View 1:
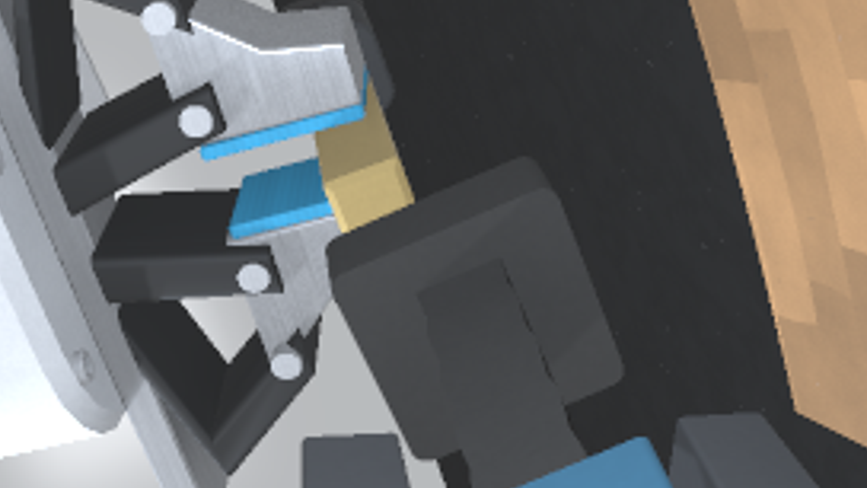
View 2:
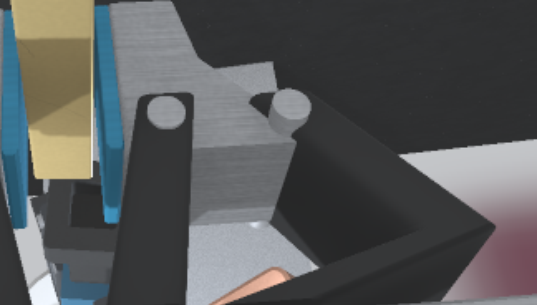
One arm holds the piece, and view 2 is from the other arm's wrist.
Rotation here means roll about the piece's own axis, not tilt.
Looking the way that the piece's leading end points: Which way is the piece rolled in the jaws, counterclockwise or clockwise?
Counterclockwise
